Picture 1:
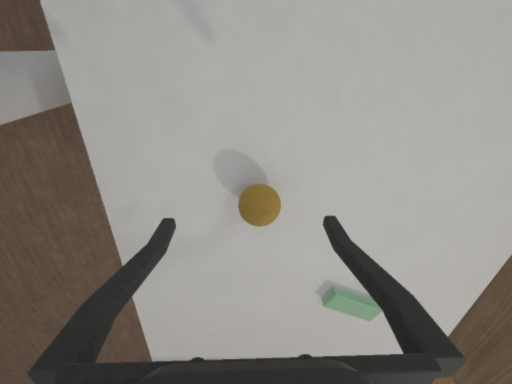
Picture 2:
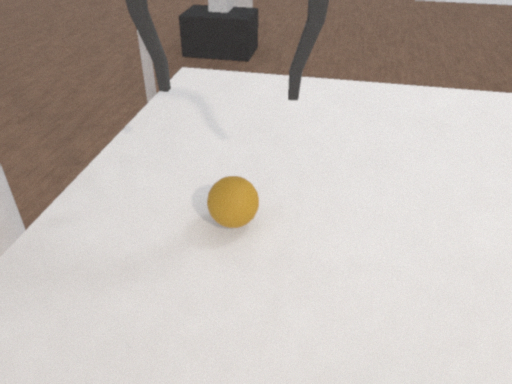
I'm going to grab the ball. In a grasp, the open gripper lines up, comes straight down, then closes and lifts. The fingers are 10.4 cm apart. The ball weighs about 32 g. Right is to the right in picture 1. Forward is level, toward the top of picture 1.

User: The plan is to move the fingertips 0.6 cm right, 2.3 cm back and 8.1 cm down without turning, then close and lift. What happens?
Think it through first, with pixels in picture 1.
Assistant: Open fingertips: (205, 192) and (305, 191)
Their height above the table: 2.6 cm
Way in: clear.
The fingers overlap it by 1.6 cm from their tips.
They meet a corner or a slope.
That's too steep for friction to hold.
Answer: It slips out as the fingers close.

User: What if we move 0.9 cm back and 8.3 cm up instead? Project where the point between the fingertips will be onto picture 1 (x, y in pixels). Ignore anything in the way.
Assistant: (251, 355)

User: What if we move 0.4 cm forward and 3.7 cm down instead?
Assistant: (249, 190)
